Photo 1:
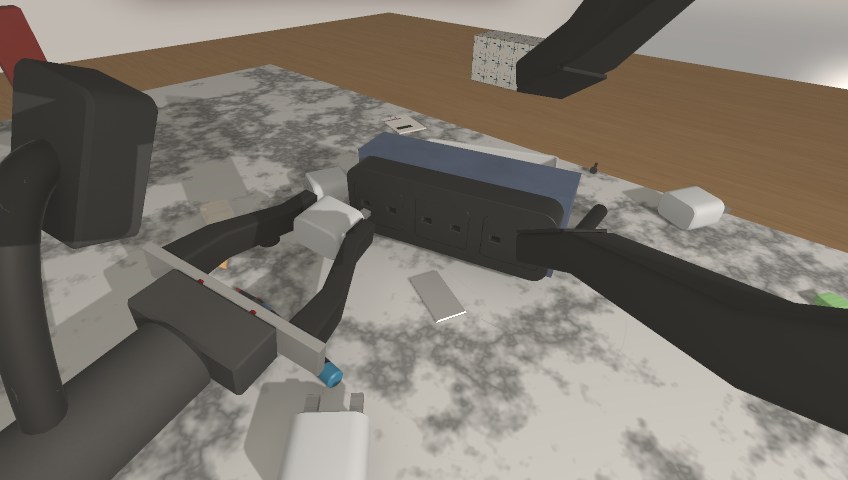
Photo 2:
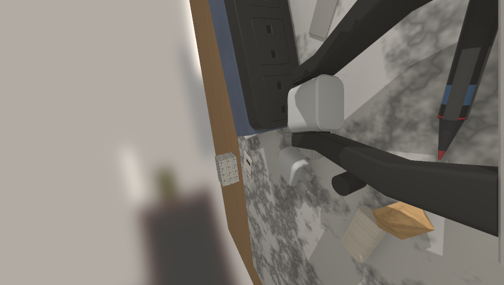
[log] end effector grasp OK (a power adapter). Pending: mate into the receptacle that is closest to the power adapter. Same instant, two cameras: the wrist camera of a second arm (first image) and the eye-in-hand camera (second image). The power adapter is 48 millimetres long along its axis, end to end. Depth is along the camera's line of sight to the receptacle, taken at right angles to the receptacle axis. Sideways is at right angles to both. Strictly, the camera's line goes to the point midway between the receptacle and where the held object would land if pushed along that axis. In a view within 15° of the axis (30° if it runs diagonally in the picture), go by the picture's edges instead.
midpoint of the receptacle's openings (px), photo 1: (378, 206)
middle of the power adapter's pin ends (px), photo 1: (354, 205)
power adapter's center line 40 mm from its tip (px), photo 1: (322, 233)
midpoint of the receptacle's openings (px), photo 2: (282, 97)
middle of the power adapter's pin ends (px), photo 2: (289, 113)
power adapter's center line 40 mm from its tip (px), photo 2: (322, 105)
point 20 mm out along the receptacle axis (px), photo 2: (295, 91)
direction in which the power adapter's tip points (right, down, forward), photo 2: [-0.39, 0.00, 0.92]
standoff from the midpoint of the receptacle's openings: 7 mm
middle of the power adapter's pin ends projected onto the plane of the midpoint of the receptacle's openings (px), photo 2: (284, 114)
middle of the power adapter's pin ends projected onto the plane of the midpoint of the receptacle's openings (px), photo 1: (359, 200)

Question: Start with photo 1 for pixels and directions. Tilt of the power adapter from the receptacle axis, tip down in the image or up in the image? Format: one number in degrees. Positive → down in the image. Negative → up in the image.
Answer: 0

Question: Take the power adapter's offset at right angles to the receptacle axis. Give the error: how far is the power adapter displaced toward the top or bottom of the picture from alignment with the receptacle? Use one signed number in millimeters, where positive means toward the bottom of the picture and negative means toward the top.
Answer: -13 mm

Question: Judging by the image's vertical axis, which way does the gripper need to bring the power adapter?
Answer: Down

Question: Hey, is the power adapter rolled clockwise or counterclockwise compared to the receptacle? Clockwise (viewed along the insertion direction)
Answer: clockwise

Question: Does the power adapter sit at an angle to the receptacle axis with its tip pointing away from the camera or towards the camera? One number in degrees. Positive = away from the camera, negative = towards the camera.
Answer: 0

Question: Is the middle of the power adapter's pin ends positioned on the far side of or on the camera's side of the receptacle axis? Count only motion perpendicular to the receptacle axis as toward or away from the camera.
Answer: far side

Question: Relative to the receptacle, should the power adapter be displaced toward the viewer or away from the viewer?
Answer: Toward the viewer

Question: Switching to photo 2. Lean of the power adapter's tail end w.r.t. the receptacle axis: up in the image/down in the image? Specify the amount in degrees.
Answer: 0 degrees
